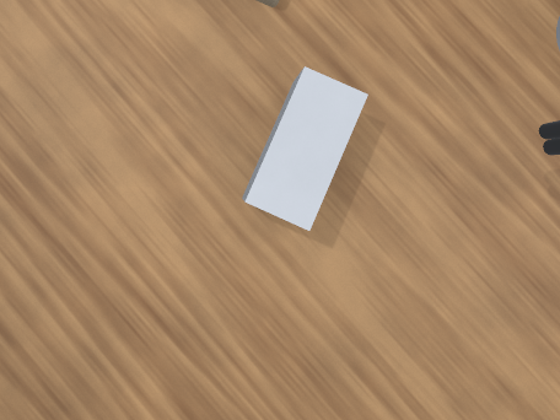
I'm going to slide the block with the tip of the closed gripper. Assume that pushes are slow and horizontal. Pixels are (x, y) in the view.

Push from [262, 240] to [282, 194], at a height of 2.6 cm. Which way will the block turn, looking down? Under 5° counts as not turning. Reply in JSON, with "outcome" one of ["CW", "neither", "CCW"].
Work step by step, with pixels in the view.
In the view, it goes mostly up.
The center of mass is at [300, 149].
The push's line passes through the center of mass.
Pushing up, through the center of mass, slides it with almost no turn.
Answer: {"outcome": "neither"}
